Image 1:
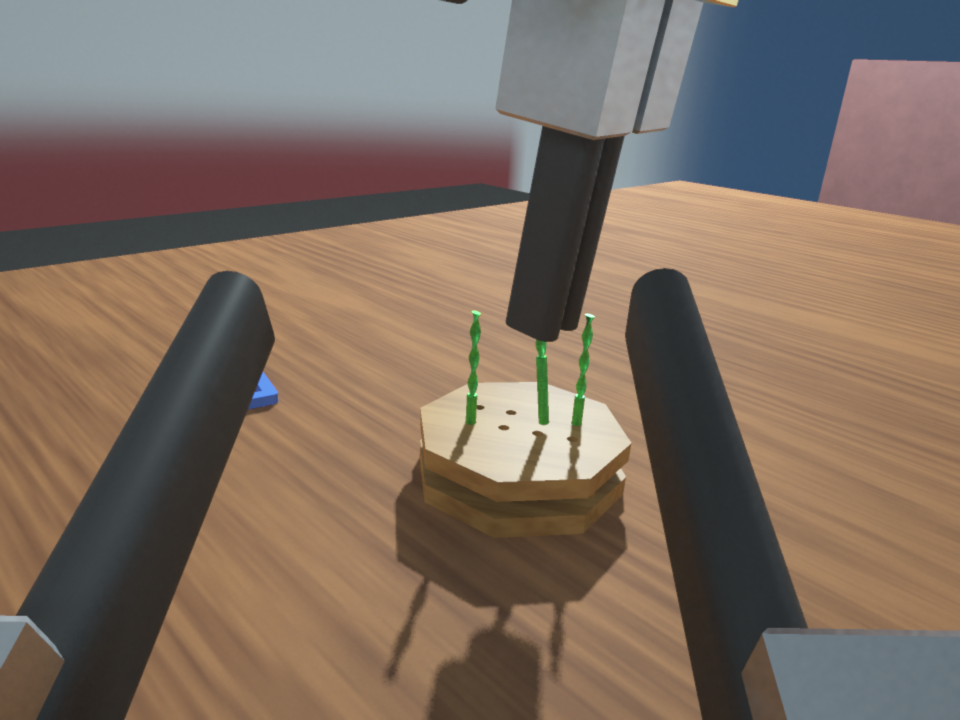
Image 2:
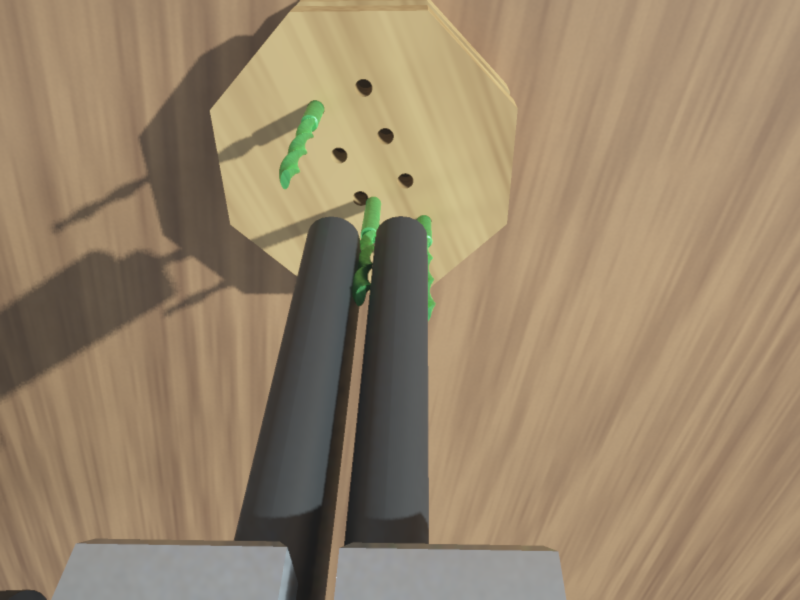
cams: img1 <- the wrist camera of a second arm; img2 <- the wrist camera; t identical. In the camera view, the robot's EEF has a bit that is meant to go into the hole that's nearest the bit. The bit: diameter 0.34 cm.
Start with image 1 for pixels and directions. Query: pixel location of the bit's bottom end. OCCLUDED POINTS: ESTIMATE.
[543, 423]
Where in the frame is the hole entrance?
[537, 433]
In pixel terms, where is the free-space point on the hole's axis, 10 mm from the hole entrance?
[540, 404]
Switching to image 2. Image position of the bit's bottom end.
[373, 203]
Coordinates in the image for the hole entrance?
[360, 198]
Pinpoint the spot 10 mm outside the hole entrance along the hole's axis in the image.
[357, 218]
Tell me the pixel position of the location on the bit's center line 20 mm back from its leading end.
[369, 233]
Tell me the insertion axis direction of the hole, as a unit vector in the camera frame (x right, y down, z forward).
[0.02, -0.56, 0.83]
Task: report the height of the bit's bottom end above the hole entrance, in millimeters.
2
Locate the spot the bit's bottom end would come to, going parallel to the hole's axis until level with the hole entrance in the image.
[374, 199]
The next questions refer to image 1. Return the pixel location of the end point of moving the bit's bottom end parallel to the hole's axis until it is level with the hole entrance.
[543, 430]
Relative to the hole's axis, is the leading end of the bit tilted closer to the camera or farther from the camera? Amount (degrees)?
5° closer
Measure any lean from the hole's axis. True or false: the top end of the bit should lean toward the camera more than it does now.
True
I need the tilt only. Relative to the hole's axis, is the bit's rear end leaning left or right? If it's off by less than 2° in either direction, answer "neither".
left
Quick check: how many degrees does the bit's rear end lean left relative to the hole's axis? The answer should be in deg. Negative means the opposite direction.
7
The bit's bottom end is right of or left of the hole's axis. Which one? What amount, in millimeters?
2 mm right
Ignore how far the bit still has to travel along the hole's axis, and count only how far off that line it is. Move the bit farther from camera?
No
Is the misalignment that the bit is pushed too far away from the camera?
Yes
